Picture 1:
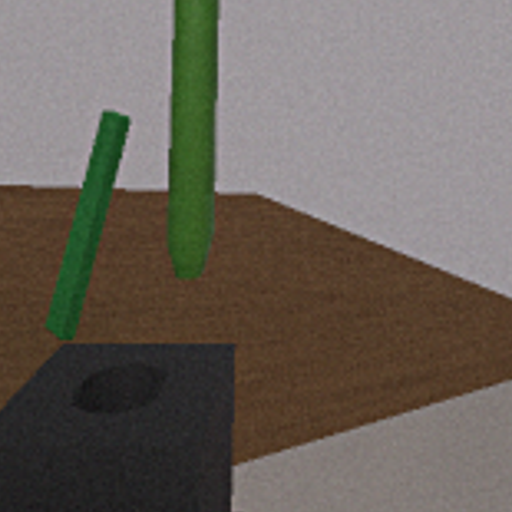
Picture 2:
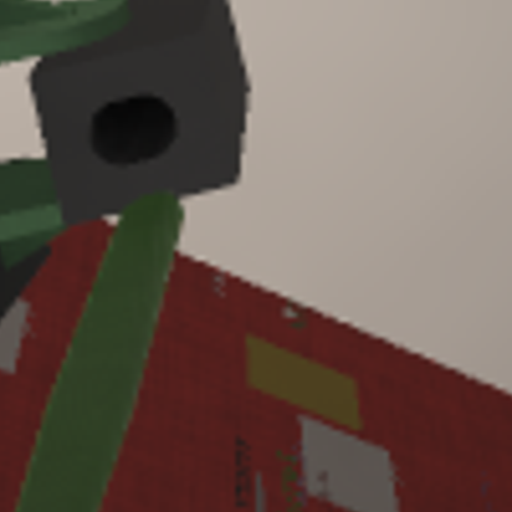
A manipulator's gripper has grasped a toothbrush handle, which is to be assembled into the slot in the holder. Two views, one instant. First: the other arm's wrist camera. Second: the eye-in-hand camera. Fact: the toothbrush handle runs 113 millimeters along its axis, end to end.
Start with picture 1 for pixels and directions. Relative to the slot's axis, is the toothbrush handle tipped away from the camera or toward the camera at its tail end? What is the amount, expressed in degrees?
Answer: 1 degree toward
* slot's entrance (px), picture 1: (121, 386)
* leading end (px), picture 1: (190, 272)
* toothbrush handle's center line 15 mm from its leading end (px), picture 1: (193, 139)
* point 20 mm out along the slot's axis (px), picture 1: (130, 194)
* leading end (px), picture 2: (156, 204)
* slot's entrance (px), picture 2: (132, 130)
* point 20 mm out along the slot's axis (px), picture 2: (109, 191)
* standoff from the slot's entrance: 10.8 mm
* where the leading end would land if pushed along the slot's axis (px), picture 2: (165, 170)
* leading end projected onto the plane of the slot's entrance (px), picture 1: (186, 374)
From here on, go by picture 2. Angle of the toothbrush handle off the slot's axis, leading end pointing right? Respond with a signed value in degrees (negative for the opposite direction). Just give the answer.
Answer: 1
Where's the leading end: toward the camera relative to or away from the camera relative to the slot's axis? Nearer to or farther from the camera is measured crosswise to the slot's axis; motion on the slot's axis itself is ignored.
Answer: away
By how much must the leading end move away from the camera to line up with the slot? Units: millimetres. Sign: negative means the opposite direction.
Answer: -3.9
